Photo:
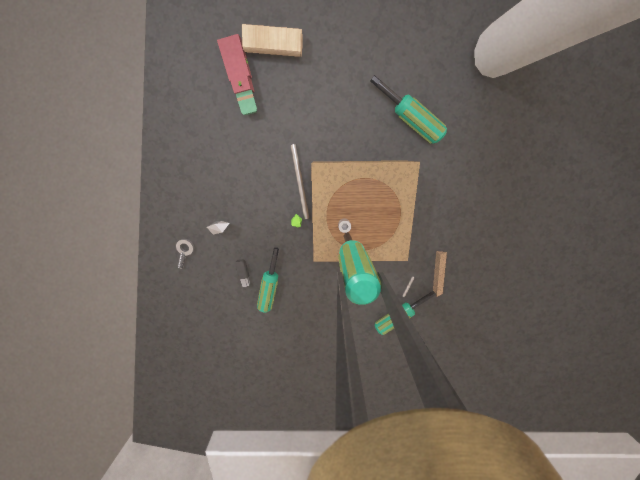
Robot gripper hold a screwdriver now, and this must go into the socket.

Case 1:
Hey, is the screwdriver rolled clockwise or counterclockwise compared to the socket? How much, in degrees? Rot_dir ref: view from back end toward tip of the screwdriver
Unclear from this view: somewhere between 18° clockwise and 19° counterclockwise. A closer look or another angle would help.
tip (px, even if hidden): [347, 235]
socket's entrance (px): [344, 226]
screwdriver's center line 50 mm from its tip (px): [352, 253]
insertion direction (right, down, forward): [0.01, -0.34, 0.94]

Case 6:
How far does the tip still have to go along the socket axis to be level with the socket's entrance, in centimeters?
Unclear from this far: probably 0.30 to 3.30 cm. A closer look would help.
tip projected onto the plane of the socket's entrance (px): [344, 228]
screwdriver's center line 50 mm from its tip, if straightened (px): [352, 253]
